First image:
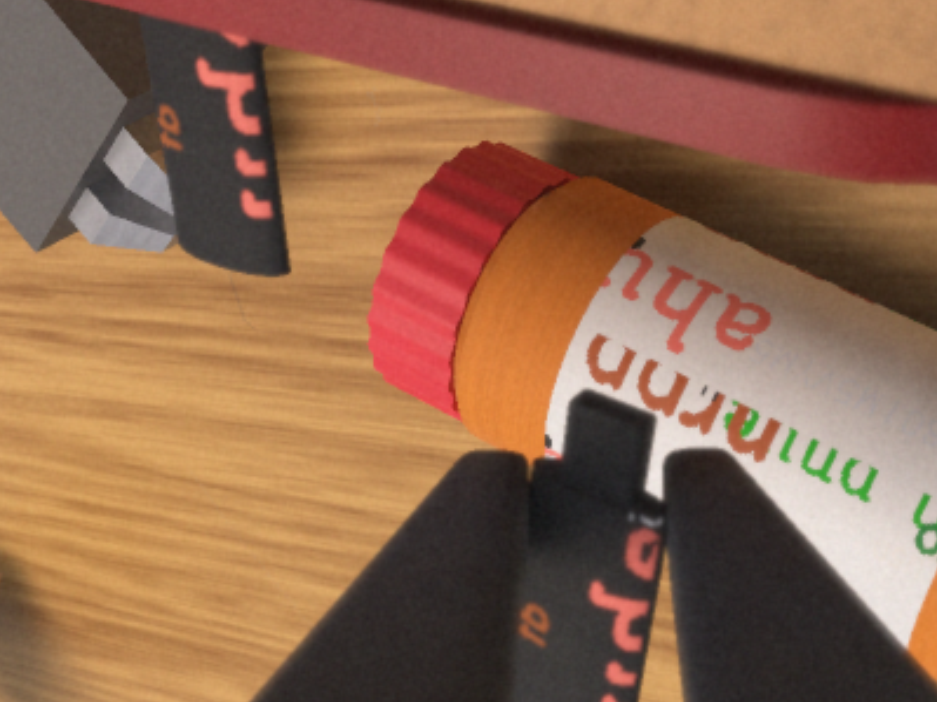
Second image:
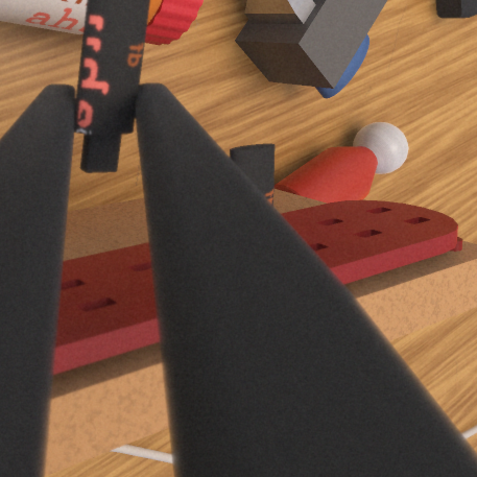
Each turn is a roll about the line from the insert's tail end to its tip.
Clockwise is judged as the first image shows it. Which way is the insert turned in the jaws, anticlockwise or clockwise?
Clockwise
